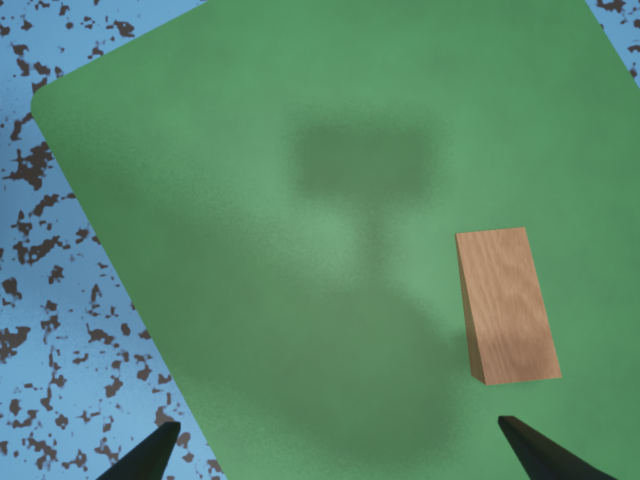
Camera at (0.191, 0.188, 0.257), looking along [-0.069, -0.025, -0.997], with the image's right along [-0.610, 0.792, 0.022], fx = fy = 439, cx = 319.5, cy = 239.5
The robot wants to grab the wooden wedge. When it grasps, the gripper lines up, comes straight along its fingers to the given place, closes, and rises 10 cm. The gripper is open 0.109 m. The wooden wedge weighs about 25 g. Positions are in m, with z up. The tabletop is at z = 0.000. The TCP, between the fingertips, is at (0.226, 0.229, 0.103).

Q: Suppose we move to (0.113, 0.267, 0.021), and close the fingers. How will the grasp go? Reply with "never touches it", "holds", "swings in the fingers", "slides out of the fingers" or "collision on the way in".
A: never touches it
